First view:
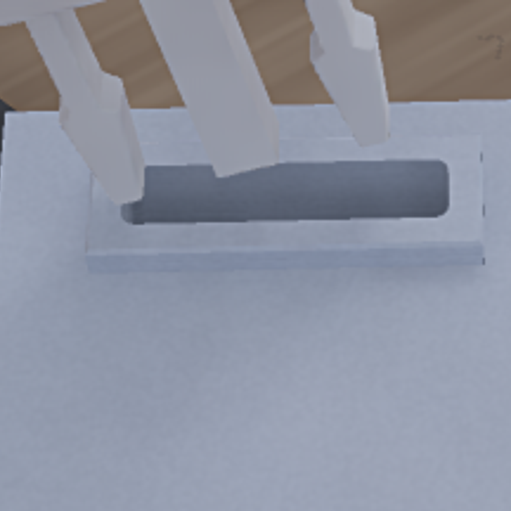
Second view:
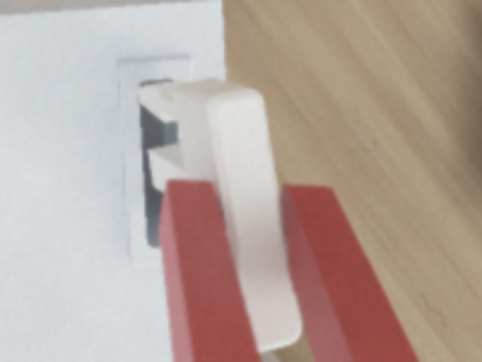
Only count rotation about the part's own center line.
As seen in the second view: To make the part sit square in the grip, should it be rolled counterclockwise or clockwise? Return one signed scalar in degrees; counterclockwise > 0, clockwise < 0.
-12

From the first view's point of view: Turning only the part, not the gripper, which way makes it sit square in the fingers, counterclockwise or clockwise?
clockwise

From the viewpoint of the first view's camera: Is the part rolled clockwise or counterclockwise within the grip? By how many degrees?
12° counterclockwise
